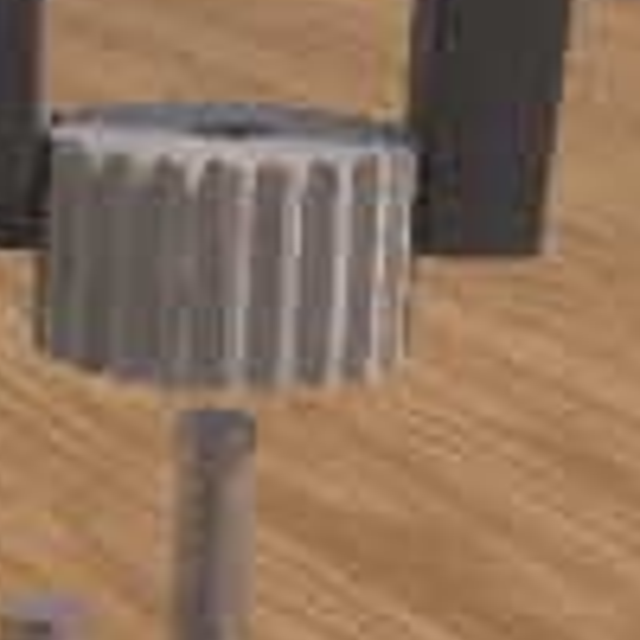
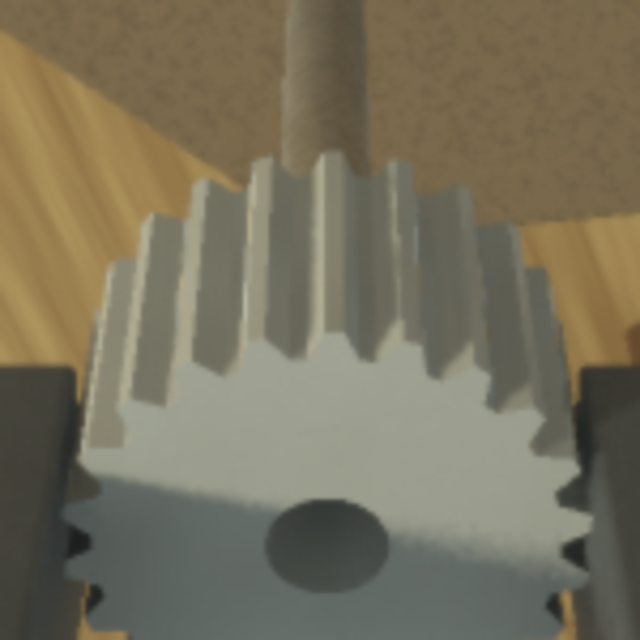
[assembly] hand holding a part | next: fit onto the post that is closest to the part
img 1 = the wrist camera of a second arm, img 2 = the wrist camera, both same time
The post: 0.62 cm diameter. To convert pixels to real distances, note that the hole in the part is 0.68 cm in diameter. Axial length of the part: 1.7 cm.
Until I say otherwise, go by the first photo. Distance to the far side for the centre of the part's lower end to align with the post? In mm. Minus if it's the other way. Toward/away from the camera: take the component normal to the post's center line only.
0.0
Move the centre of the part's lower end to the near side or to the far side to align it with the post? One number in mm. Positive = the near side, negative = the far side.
0.0
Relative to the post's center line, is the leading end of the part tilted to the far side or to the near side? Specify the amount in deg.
0 degrees
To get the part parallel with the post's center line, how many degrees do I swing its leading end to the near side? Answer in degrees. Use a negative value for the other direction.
0
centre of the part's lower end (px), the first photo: [219, 347]
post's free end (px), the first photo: [217, 418]
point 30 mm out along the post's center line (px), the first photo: [235, 26]
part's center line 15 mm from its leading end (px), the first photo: [228, 152]
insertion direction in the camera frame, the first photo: [-0.02, 0.94, 0.34]
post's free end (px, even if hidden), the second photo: [325, 291]
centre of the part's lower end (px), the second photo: [327, 348]
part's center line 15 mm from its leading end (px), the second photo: [327, 525]
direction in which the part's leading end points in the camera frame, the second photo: [0.00, -0.42, 0.91]
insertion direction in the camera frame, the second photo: [0.00, -0.42, 0.91]
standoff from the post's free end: 5.6 mm
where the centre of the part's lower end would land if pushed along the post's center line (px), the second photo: [327, 291]
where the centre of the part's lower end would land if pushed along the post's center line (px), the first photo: [216, 418]
